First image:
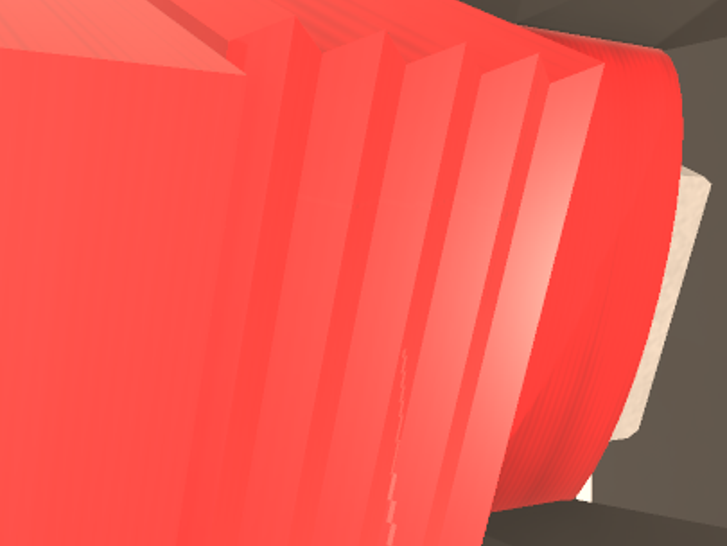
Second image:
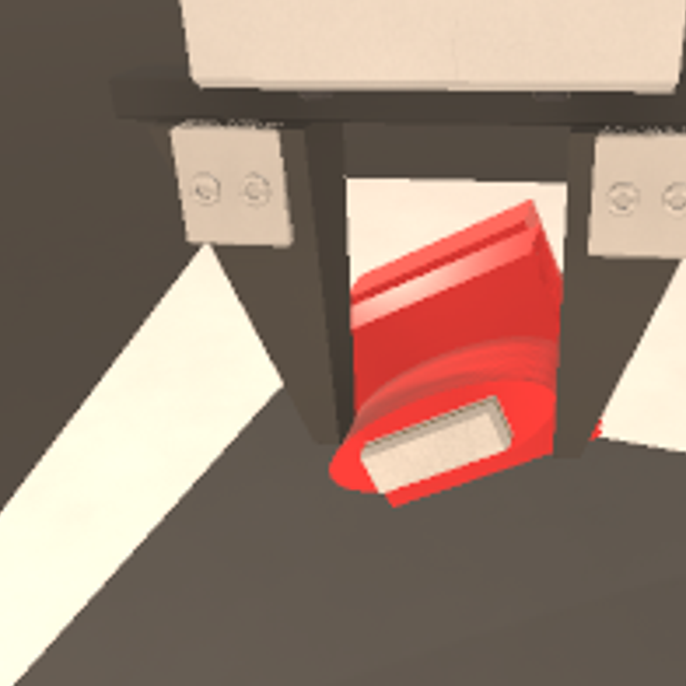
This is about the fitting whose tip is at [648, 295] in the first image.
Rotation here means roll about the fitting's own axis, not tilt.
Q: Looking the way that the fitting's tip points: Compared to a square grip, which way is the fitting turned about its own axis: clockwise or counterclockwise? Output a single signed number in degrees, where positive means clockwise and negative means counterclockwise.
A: +24

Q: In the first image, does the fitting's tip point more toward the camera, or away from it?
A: Away

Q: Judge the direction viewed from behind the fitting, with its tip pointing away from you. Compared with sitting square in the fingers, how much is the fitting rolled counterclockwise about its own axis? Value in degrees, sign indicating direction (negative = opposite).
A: -24

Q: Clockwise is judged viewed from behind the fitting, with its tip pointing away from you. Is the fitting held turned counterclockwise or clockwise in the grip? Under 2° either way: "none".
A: Clockwise
